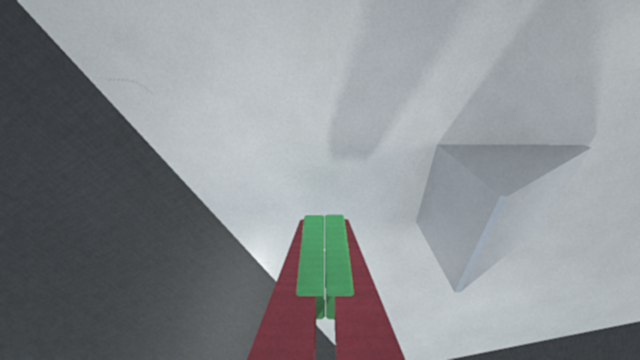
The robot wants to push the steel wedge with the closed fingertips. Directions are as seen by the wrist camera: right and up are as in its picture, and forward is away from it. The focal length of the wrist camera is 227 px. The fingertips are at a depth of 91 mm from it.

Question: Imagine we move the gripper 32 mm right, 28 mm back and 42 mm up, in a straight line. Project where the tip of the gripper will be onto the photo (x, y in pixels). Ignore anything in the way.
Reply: [440, 95]

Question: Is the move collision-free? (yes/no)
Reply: yes

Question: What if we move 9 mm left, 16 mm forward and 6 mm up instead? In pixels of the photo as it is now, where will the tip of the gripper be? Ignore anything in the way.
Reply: [305, 207]

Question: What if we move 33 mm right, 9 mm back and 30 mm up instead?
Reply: [414, 147]
